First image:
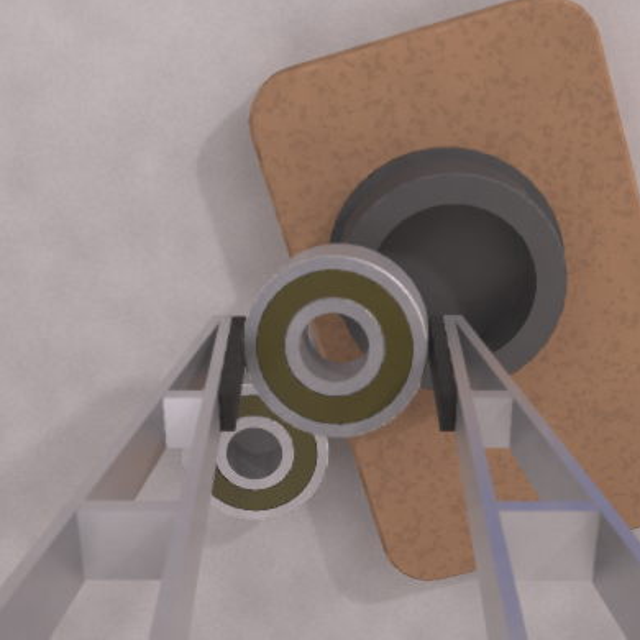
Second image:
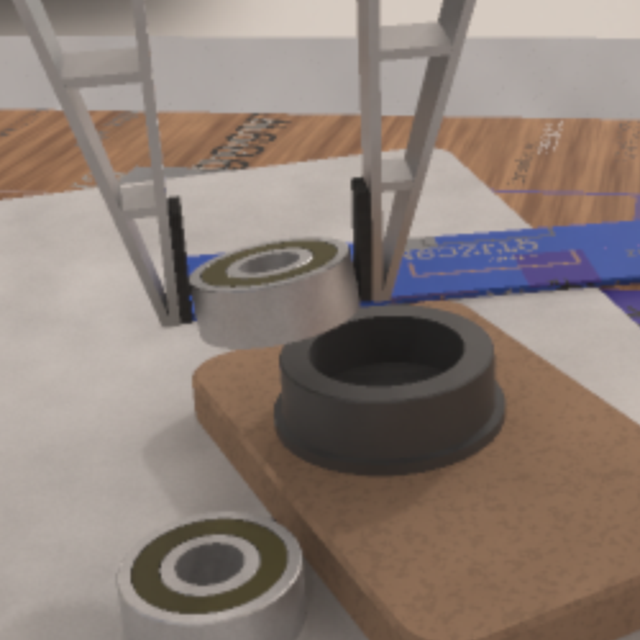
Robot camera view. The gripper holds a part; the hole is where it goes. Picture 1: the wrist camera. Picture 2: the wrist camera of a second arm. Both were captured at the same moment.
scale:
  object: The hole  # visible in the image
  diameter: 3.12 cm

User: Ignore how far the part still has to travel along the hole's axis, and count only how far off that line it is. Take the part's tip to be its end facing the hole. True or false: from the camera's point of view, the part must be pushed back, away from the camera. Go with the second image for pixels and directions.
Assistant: True

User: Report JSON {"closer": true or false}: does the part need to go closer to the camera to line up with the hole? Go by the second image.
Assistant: {"closer": false}
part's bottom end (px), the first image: (340, 330)
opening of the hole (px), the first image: (452, 285)
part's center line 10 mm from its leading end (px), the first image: (334, 345)
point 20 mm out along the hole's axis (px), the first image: (465, 324)
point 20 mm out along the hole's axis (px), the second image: (381, 255)
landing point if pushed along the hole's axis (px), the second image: (284, 372)

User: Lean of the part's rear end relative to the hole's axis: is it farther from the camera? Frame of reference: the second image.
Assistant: yes

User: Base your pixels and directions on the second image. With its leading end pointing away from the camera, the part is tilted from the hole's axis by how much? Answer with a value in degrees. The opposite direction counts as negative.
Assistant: -6
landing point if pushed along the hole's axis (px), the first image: (340, 307)
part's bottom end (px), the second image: (280, 317)
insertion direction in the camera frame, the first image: [0.01, -0.20, 0.98]
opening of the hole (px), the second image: (386, 349)

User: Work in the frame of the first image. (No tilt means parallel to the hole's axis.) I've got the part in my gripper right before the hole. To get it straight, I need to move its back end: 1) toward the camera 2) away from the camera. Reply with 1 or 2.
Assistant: 2

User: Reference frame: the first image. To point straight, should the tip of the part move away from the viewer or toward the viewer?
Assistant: toward

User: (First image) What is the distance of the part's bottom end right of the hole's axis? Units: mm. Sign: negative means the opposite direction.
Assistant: -21.3

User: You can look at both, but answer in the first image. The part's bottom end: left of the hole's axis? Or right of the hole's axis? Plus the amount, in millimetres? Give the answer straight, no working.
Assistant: left, 21.3 mm
